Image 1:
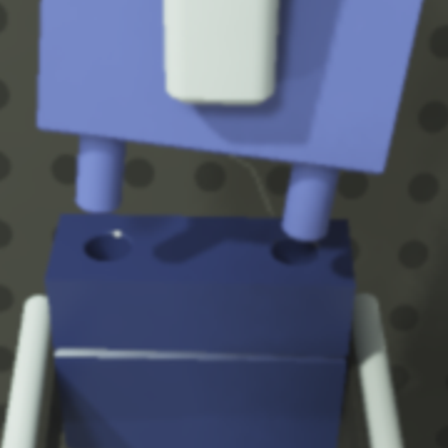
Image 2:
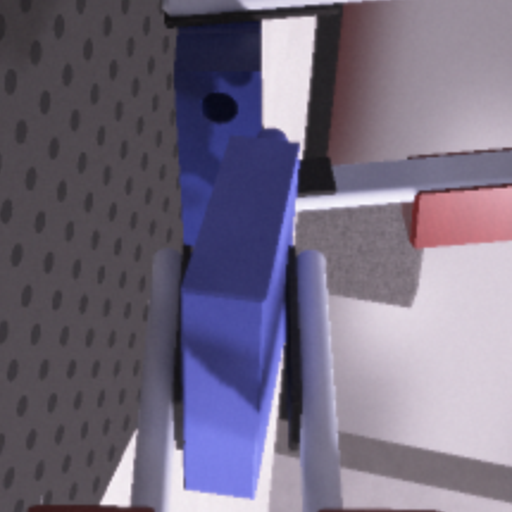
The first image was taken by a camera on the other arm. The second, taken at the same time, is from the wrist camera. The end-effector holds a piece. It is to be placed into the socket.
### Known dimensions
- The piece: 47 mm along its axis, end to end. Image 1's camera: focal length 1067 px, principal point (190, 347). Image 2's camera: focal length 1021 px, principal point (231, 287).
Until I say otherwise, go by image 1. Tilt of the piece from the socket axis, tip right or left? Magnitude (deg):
6.8 degrees left
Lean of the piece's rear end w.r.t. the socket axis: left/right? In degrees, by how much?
6.8 degrees right
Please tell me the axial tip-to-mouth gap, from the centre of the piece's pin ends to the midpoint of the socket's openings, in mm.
9.8
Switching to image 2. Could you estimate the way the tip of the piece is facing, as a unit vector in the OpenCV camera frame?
[0.16, -0.62, 0.77]
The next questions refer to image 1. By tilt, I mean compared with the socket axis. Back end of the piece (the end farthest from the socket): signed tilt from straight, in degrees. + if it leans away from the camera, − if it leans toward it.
8.2°
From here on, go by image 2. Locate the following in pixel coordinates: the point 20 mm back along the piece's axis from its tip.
(251, 277)
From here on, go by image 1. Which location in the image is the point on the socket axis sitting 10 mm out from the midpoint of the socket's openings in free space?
(201, 179)
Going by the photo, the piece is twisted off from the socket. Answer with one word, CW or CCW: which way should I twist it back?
CCW
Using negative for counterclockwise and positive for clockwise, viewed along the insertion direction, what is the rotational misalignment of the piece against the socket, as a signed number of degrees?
+1.5°
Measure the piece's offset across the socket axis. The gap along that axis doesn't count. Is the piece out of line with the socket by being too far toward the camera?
Yes
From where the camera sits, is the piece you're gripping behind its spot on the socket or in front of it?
In front
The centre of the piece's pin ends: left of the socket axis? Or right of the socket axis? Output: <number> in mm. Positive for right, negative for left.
0.0
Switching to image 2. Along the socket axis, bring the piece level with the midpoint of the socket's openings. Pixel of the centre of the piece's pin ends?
(268, 164)
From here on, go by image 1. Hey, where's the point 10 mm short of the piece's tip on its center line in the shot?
(211, 136)
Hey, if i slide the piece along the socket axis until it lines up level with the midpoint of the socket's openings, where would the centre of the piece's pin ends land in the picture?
(201, 289)
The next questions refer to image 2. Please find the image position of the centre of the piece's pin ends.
(269, 201)
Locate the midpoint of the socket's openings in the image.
(220, 165)
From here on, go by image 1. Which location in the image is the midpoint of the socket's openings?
(201, 248)
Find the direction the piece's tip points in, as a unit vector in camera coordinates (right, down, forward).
[-0.11, 0.83, 0.55]
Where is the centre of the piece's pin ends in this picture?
(201, 220)
